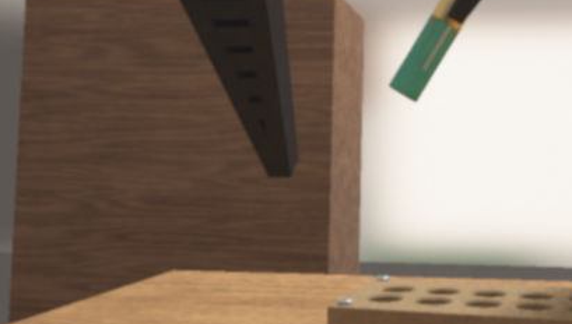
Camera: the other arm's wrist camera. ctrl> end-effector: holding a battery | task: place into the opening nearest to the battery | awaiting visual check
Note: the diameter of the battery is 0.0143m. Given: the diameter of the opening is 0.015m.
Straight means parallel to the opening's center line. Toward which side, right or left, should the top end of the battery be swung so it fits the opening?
left
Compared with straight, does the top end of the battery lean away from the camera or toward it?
toward
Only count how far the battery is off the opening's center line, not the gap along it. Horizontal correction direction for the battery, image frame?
left
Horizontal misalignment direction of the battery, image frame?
right
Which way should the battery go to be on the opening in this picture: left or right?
left
